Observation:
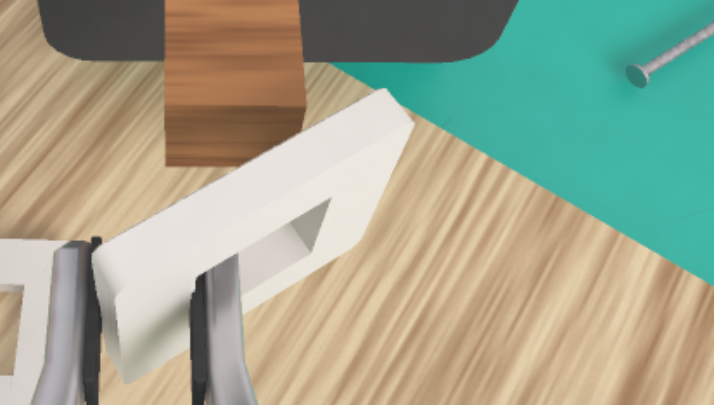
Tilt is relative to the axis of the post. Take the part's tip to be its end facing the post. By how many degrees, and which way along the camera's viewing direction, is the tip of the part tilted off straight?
3° toward the camera

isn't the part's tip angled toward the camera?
yes

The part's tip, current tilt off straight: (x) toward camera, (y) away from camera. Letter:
x

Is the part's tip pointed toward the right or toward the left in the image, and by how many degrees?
Toward the left, 31°

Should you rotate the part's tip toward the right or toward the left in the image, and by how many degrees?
Toward the right, 31°
